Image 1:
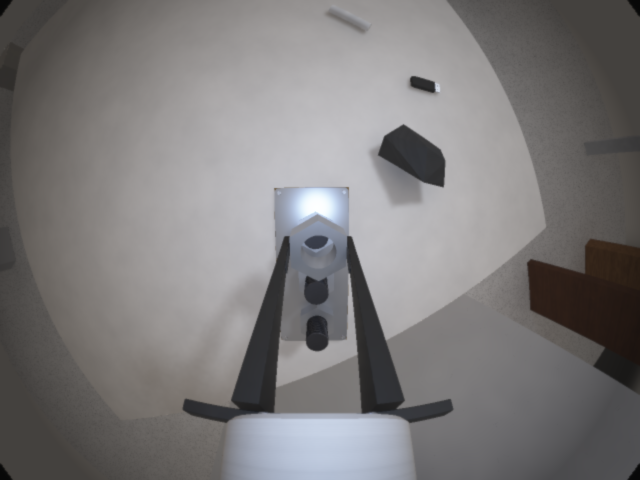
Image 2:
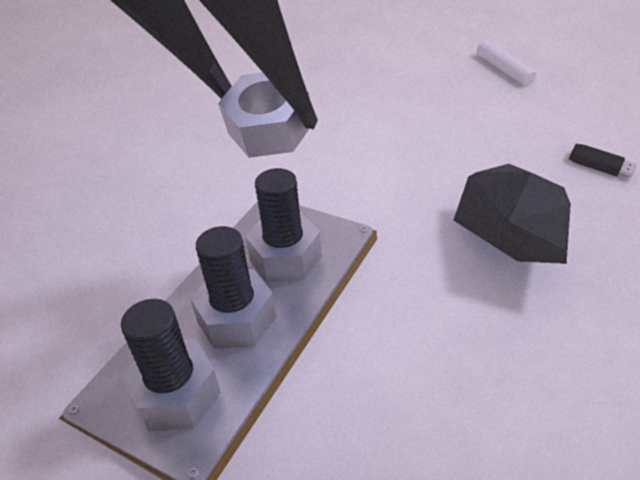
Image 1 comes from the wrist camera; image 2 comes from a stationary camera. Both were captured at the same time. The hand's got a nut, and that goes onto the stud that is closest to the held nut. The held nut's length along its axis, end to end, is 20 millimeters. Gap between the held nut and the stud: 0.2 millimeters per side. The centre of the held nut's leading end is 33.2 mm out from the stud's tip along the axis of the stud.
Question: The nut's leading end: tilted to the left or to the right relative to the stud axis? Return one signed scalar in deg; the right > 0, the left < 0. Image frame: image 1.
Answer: -1
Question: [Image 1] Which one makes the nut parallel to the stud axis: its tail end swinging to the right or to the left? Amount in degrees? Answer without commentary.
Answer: left, 1 degree
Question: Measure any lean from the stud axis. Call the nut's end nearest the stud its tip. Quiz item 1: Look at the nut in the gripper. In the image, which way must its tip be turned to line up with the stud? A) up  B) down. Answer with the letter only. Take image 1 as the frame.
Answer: B
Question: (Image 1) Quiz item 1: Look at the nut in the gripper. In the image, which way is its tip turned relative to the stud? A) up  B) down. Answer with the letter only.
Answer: A
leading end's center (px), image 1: (317, 242)
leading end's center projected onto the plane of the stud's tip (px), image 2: (277, 180)
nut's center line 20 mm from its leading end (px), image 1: (318, 252)
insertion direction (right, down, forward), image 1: [-0.01, -0.13, 0.99]
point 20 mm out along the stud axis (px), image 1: (315, 239)
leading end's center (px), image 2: (271, 128)
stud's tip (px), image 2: (275, 179)
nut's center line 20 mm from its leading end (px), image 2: (263, 97)
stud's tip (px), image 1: (315, 236)
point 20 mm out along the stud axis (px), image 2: (271, 149)
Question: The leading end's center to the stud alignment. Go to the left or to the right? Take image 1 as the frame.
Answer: left
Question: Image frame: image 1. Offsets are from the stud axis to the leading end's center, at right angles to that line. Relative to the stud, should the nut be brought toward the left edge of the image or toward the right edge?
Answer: It should be brought toward the left edge.
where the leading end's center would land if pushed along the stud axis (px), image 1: (317, 237)
